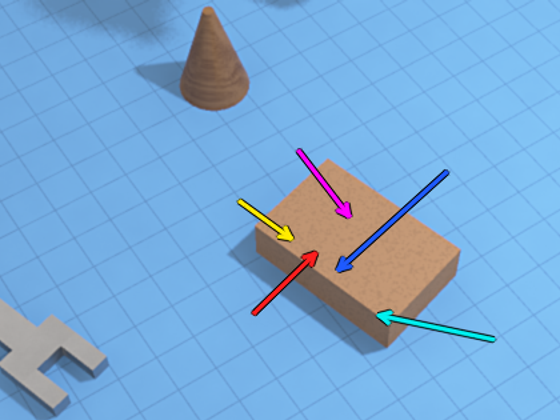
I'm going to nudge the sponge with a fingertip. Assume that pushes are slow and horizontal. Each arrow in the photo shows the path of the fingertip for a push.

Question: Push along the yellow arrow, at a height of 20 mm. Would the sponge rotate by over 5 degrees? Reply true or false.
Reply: true

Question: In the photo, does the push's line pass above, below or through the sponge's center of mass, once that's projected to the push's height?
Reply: Below it

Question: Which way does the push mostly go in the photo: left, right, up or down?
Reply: right

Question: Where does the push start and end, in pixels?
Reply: From (239, 201) to (290, 238)
